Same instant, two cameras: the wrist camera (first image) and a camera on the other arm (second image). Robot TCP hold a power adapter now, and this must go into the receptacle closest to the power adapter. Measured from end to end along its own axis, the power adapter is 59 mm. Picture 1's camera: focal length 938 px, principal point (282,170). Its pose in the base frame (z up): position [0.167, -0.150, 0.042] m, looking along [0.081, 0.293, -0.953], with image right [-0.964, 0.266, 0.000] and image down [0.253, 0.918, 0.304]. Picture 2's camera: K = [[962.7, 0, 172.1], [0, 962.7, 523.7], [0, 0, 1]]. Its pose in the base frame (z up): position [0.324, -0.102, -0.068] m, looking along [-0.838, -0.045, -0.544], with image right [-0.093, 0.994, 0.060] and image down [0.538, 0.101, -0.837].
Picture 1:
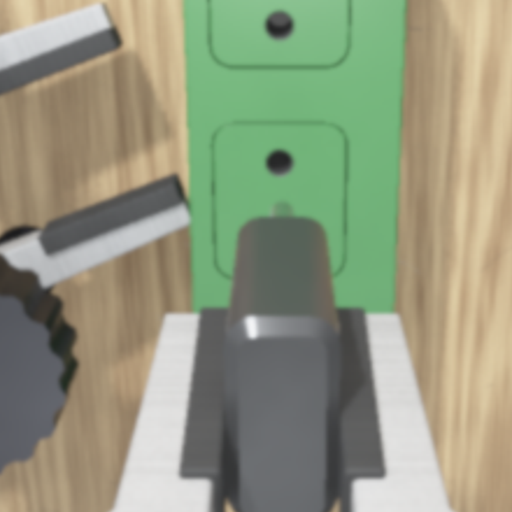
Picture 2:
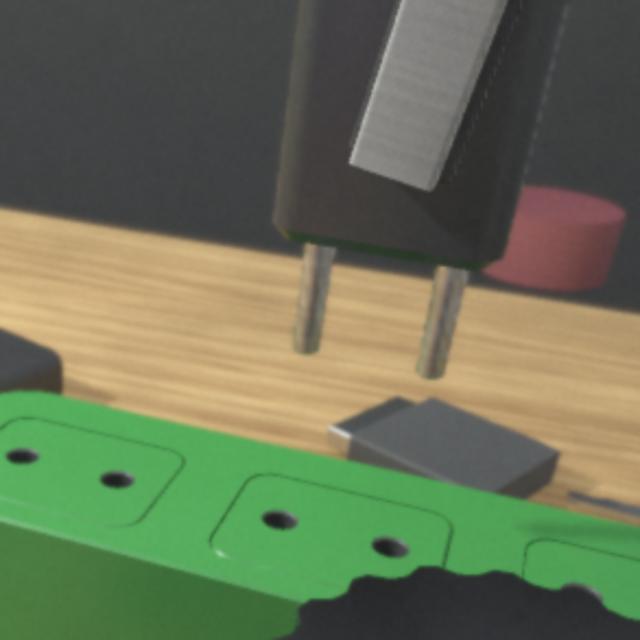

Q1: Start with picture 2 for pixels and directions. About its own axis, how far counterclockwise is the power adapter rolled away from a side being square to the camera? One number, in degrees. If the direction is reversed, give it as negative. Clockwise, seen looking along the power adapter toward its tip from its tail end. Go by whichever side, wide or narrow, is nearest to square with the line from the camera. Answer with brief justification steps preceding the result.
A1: Across its tip, its midline runs from (292,348) to (443,378)
Square to the camera, that would run from (290,351) to (443,374)
So it's rolled about 7° clockwise
Final answer: -7

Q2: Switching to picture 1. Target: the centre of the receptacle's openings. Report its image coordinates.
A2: (279,203)

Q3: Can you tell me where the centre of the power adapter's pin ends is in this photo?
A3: (282,257)

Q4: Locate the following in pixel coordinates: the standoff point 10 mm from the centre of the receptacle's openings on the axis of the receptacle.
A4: (279,219)

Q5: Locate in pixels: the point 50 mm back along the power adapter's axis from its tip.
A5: (282,396)

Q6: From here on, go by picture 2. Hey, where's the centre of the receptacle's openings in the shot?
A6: (334,533)

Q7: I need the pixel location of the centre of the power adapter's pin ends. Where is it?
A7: (366,363)

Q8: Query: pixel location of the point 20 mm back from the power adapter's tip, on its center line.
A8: (390,230)

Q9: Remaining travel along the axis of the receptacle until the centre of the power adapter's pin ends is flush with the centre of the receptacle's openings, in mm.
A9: 30.7 mm

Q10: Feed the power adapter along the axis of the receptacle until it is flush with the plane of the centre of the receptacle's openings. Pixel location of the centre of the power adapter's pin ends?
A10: (335,531)

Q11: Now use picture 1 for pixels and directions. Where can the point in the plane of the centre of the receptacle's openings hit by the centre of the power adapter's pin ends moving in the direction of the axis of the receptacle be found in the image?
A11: (282,203)

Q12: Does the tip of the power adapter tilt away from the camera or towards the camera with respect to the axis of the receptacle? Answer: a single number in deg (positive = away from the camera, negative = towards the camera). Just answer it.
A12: 0
